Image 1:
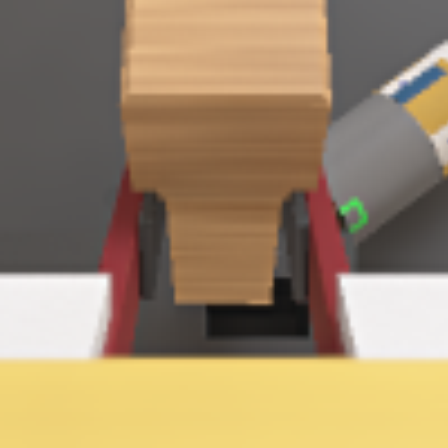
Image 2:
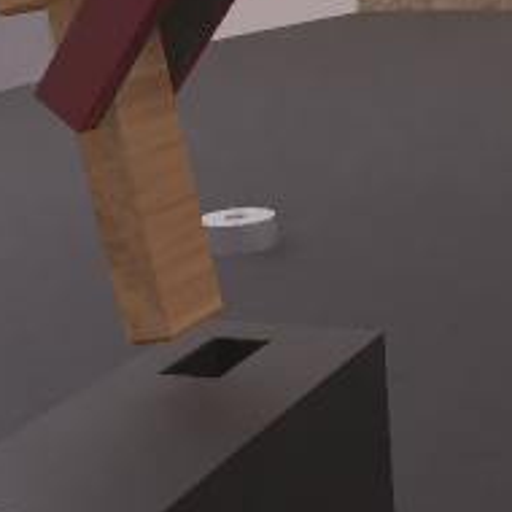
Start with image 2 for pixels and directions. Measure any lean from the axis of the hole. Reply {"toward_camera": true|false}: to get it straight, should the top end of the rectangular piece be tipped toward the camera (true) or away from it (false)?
{"toward_camera": true}
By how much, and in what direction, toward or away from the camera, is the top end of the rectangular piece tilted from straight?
5° away from the camera
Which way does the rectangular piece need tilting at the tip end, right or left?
Left
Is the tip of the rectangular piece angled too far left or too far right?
Too far right
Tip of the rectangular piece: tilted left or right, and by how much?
Right by 8°
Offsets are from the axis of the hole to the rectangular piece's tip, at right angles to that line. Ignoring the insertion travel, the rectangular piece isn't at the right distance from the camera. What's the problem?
It's too close to the camera.
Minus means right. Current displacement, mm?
5.8 mm
